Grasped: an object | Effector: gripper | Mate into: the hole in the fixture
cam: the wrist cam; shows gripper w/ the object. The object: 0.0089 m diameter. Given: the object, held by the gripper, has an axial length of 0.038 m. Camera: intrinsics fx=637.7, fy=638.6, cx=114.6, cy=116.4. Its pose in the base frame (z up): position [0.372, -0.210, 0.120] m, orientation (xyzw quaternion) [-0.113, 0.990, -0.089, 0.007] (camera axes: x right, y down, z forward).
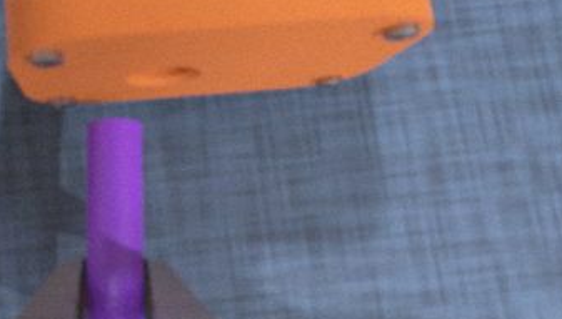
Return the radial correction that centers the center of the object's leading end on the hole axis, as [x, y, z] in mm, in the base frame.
[-7.3, -2.3, 10.5]
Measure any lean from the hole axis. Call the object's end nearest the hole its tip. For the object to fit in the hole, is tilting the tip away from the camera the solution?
No
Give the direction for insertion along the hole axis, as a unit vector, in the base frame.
[0.30, -0.95, 0.00]
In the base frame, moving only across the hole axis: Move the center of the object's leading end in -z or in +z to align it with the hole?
+z
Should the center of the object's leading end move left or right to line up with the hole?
right
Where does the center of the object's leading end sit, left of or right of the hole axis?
left
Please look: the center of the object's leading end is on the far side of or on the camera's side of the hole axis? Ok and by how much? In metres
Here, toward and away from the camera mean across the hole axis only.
0.0100 m to the far side
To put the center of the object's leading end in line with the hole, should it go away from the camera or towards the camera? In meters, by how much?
0.0100 m towards
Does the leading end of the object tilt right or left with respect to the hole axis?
right
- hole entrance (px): [163, 77]
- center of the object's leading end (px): [114, 124]
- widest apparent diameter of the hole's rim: 62 px
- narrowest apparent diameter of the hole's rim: 14 px
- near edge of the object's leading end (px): [112, 118]
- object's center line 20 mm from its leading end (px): [114, 249]
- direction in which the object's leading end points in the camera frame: [-0.01, -0.98, 0.22]
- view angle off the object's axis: 78°
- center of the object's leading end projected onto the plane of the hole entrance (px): [111, 95]
